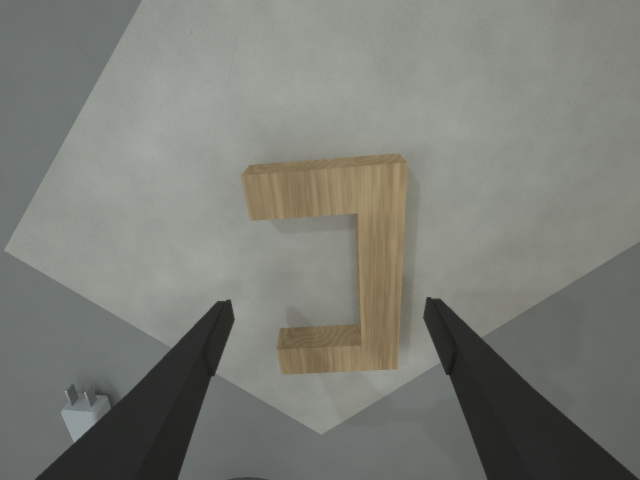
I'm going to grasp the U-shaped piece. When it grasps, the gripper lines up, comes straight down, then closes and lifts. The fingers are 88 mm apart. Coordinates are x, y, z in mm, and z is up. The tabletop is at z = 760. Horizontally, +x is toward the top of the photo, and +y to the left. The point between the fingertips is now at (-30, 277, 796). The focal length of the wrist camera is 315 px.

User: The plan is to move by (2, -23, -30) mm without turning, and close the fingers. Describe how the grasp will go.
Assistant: It's held firmly, and lifts cleanly.

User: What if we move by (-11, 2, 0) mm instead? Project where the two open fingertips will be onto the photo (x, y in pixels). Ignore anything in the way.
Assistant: (232, 327) and (417, 325)

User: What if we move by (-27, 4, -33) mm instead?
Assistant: (245, 307) and (394, 306)

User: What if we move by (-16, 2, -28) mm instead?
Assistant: (245, 297) and (402, 296)

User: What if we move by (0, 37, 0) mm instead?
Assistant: (154, 308) and (344, 306)

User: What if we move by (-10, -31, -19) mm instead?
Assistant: (303, 301) and (471, 299)

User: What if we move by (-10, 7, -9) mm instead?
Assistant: (227, 312) and (402, 310)

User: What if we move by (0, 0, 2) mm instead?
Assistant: (232, 312) and (425, 310)
